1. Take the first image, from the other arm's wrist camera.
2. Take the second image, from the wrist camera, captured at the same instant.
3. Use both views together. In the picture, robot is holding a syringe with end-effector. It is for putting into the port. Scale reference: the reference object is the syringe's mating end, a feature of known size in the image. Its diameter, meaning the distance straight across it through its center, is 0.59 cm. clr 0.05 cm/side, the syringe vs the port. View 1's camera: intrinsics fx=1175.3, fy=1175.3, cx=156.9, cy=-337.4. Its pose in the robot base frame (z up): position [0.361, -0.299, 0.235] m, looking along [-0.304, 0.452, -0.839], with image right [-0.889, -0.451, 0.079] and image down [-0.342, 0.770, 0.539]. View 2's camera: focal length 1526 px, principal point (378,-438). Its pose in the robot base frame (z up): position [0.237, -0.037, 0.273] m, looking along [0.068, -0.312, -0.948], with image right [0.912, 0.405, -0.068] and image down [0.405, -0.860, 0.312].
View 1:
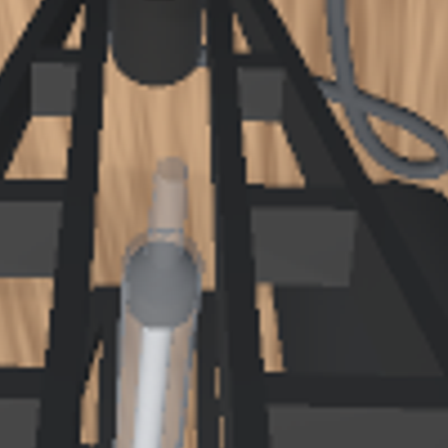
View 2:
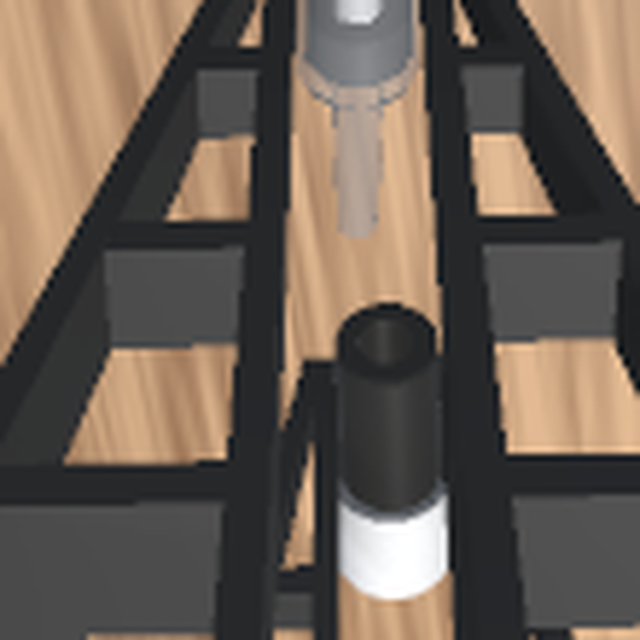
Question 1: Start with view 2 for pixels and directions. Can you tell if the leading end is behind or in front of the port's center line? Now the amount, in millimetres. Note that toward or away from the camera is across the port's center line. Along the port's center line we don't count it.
4 mm in front
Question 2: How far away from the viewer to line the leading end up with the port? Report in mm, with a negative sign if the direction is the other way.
4
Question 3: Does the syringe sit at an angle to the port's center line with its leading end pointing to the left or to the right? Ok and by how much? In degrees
1.8° left
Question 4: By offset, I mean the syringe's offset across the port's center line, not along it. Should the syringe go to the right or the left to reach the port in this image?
The right
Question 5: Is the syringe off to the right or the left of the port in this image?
The left
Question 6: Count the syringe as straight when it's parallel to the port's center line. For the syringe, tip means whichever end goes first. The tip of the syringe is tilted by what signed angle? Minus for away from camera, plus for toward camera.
-3.8°
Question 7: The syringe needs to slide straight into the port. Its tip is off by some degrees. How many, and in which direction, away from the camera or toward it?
3.8 degrees, away from the camera.
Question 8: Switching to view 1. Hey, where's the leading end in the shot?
(171,168)
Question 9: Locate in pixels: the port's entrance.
(156,50)
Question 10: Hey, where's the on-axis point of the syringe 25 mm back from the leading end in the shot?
(162,272)
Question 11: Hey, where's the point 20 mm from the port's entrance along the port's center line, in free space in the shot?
(153,137)
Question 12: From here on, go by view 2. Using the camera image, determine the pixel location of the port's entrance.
(386,341)
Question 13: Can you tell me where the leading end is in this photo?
(357,222)
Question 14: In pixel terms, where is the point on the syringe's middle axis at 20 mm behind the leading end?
(357,87)
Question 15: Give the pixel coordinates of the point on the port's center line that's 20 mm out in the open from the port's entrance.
(381,211)
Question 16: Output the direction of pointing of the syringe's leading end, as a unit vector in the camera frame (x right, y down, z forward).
[0.00, 0.93, 0.38]
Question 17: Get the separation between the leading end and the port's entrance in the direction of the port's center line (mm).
22
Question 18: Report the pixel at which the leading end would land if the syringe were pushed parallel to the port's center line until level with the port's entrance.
(363,367)
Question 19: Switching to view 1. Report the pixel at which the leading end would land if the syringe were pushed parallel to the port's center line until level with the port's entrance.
(176,73)
